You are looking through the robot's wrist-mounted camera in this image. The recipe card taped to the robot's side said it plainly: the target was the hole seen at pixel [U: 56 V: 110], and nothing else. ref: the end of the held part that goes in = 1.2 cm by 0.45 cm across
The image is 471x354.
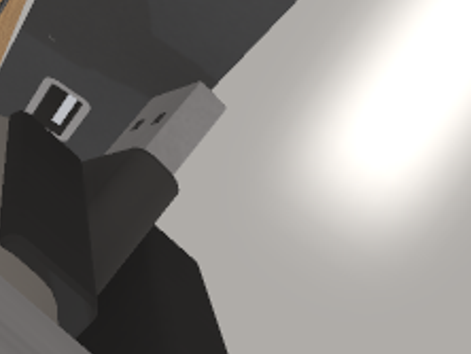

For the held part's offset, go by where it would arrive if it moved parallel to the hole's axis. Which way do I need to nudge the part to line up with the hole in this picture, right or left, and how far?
Left, 13.7 mm
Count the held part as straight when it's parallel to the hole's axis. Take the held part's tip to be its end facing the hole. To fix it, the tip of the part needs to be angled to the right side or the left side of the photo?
It needs to be angled to the left side.
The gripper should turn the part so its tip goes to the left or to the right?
So the tip goes to the left.
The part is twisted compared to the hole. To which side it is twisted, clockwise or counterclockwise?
Clockwise
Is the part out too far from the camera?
No
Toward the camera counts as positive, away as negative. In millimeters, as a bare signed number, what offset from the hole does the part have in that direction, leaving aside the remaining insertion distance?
22.6
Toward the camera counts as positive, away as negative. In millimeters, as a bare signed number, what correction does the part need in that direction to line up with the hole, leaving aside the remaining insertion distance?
-22.6
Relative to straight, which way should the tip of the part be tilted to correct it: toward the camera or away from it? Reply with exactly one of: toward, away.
away
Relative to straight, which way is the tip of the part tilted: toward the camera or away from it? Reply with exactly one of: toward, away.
toward
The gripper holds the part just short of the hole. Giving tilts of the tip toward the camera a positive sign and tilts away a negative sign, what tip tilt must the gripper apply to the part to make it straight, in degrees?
-4°
